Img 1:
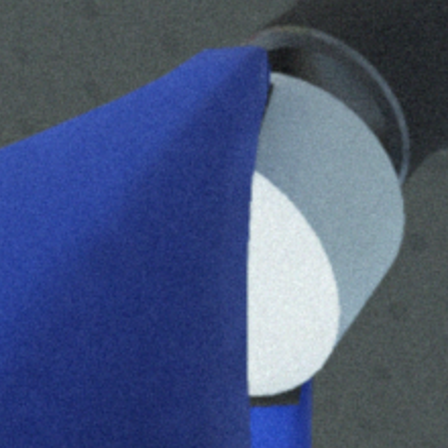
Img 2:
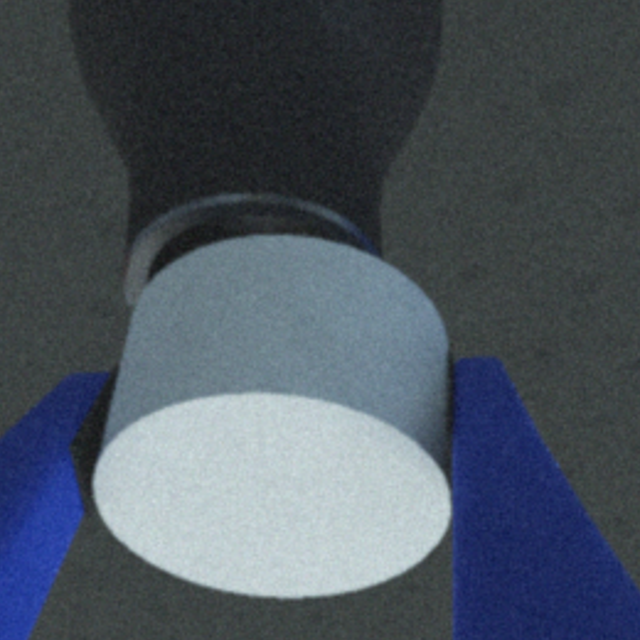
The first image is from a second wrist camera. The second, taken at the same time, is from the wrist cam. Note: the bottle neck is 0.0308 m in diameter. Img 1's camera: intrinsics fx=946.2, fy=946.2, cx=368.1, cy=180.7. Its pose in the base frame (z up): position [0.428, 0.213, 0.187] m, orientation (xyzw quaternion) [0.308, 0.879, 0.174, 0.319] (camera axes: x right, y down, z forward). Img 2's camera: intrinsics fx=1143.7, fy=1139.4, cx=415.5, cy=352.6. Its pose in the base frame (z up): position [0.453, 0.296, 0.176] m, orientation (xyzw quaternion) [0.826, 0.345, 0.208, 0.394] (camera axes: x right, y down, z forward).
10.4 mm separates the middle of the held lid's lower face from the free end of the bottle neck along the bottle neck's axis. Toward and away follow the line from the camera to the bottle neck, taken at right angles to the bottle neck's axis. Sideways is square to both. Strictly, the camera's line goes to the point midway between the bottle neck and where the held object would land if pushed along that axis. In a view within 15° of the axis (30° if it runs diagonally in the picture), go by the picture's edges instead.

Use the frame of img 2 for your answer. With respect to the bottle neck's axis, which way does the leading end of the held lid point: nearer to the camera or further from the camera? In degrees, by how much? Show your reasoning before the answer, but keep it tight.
If it were straight, the held lid would be seen about 53° from end-on
It's seen about 48° from end-on
Its rear end leans 53 - 48 = 5° nearer to the camera, so its leading end points further from the camera
Answer: further, 5 degrees

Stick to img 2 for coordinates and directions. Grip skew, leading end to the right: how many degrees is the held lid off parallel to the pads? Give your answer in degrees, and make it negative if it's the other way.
0

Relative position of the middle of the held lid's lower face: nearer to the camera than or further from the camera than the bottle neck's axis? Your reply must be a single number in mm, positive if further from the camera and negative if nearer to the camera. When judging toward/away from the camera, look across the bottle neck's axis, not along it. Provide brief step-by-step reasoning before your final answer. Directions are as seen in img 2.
Img 2: leading end at (290, 350), bottle neck at (255, 289)
Img 1: leading end at (283, 192), bottle neck at (309, 128)
Let g be the gap along the axis, d the offset away from img 2's camera, and s the offset to the right in img 2
s ≈ 4.1 mm
In img 2 it looks 6.7 mm out along the axis: 0.76 g + 0.65 d - 0.01 s = 6.7
In img 1 it looks 4.0 mm across the axis (down is positive): -0.78 d + 0.63 s = 4.0
Solving: g = 10.4 mm, d = -1.8 mm
Answer: -1.8

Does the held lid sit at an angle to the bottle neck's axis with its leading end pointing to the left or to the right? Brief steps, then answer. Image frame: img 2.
Leading end at (290, 350)
20 mm back along its center line: (275, 497)
If it were straight, that would be at (291, 506)
The difference has a component of 16.9 px to the left
At about 9.99 px/mm, that's 16.9 / 9.99 = 1.7 mm
Its rear end leans asin(1.7 / 20) = 5° that way, so its leading end points to the right
Answer: right
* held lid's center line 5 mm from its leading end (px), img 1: (266, 210)
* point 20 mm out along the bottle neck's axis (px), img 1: (231, 201)
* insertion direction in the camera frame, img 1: [0.45, -0.50, 0.74]
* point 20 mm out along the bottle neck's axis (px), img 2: (253, 430)
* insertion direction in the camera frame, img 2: [-0.07, -0.79, 0.60]
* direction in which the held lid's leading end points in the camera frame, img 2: [0.00, -0.74, 0.67]
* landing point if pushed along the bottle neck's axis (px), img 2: (290, 280)
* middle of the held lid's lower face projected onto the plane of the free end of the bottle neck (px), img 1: (321, 155)

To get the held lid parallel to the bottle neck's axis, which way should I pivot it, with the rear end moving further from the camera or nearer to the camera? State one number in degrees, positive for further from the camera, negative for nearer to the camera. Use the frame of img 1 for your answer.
7

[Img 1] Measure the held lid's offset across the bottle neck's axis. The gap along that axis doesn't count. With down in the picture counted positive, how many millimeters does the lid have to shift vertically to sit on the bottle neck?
-3.9 mm

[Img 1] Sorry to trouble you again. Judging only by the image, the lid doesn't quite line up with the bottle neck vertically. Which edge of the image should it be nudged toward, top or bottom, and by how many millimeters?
Top, 3.9 mm
